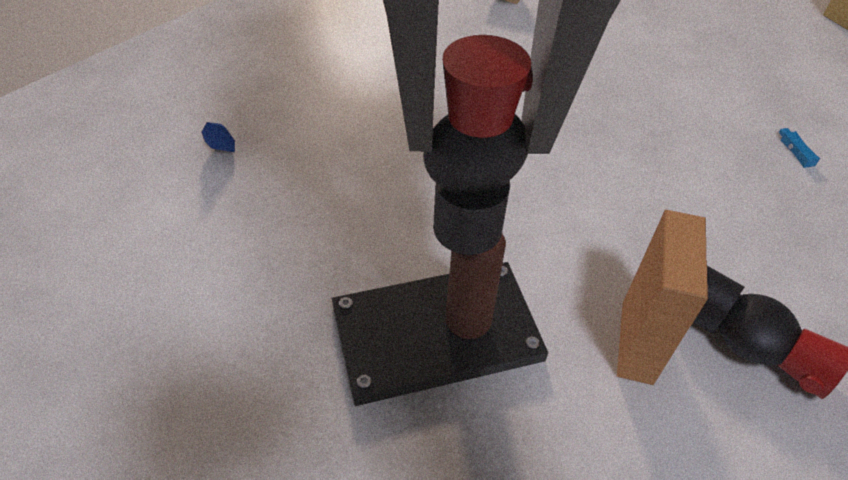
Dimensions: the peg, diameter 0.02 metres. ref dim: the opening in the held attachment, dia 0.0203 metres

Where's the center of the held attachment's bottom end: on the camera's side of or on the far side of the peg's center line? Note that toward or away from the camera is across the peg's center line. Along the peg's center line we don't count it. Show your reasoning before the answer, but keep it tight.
Leading end at (467, 228), peg at (479, 238)
Gap along the axis ≈ 8.7 mm
Pushed straight on, it lands at (465, 244)
Its miss has a component of 7.5 px towards the camera
Scale that way ≈ 2.08 px/mm
Offset = 7.5 / 2.08 = 3.6 mm
So: Camera's side

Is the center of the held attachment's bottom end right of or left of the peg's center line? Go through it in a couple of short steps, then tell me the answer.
Leading end at (467, 228), peg at (479, 238)
Gap along the axis ≈ 8.7 mm
Pushed straight on, it lands at (465, 244)
Its miss has a component of 12.9 px left
Scale that way ≈ 2.74 px/mm
Offset = 12.9 / 2.74 = 4.7 mm
So: Left

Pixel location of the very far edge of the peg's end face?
(481, 222)

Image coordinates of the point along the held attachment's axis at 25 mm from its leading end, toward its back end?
(473, 178)

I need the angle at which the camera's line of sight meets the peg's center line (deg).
41

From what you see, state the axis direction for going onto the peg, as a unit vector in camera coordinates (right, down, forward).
[-0.02, 0.64, 0.77]

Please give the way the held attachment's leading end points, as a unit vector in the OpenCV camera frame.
[-0.02, 0.64, 0.77]
